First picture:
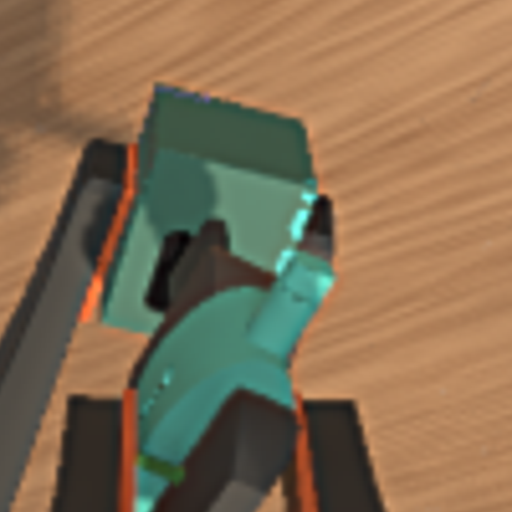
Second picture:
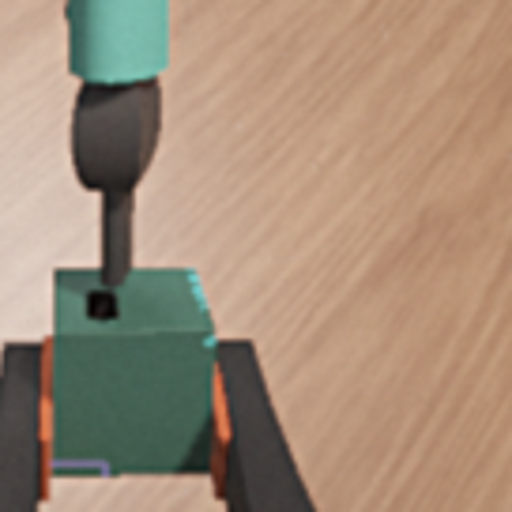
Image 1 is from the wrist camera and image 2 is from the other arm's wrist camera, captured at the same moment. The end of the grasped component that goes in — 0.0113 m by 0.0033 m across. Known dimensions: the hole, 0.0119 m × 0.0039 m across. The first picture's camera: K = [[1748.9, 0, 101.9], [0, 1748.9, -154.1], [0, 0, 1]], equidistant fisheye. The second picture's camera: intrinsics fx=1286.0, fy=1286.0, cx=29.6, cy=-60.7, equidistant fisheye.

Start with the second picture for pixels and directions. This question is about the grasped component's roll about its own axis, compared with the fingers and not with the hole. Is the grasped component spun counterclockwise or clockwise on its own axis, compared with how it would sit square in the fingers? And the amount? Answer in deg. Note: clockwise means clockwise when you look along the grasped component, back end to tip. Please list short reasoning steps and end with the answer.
Across its tip, its midline runs from [105, 274] to [128, 275]
Square in the fingers, that would run from [105, 275] to [127, 273]
So it's rolled about 27° clockwise
So: 27° clockwise
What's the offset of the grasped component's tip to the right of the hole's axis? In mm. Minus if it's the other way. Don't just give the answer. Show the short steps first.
Tip at [116, 274], hole at [101, 305]
Gap along the axis ≈ 2.6 mm
Pushed straight in, it lands at [116, 292]
Its miss has a component of 14.5 px right
Scale that way ≈ 7.54 px/mm
Offset = 14.5 / 7.54 = 1.9 mm
So: 1.9
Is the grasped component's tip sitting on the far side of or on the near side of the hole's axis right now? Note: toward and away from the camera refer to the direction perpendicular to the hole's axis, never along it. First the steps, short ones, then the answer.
The second picture: tip at [116, 274], hole at [101, 305]
The first picture: tip at [198, 252], hole at [170, 272]
Let g be the gap along the axis, d the offset away from the second picture's camera, and s the offset to the right in the second picture
s ≈ 1.9 mm
In the second picture it looks 4.1 mm out along the axis: 0.94 g + 0.34 d = 4.1
In the first picture it looks -2.3 mm out along the axis: 0.49 g - 0.82 d + 0.3 s = -2.3
Solving: g = 2.5 mm, d = 5.0 mm
So: Far side
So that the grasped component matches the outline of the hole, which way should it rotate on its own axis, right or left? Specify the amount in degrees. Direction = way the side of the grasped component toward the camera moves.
12° right
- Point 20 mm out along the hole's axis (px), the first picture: [172, 356]
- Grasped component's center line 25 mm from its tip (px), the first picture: [205, 360]
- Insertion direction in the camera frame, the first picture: [0.02, -0.26, 0.97]
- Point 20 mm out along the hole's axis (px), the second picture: [103, 157]
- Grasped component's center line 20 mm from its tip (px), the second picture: [118, 129]
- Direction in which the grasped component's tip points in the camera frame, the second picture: [0.00, 1.00, 0.06]
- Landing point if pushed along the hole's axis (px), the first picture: [198, 243]
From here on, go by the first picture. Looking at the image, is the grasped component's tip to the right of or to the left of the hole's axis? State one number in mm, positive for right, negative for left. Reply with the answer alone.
3.6
